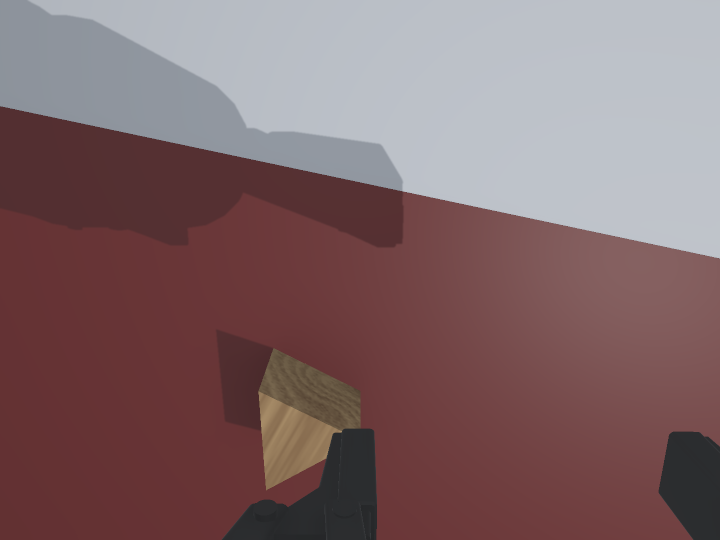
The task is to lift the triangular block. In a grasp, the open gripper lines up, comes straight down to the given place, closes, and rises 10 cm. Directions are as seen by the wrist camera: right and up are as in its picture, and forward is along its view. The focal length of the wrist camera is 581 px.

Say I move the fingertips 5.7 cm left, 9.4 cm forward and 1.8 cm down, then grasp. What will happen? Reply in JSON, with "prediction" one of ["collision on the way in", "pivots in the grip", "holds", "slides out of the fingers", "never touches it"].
{"prediction": "holds"}

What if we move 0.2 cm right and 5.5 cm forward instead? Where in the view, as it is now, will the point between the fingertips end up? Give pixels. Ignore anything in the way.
[480, 407]

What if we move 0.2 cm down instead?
[518, 469]

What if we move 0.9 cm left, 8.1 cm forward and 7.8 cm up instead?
[438, 190]

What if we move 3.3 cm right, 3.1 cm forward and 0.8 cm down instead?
[600, 455]
